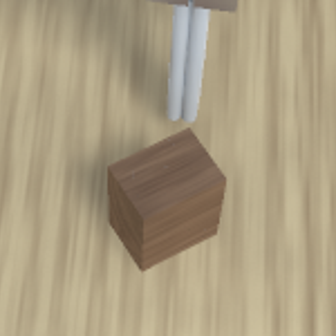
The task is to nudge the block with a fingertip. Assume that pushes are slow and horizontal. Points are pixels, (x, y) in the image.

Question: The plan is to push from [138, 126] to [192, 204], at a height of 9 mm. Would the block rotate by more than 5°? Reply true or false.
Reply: true
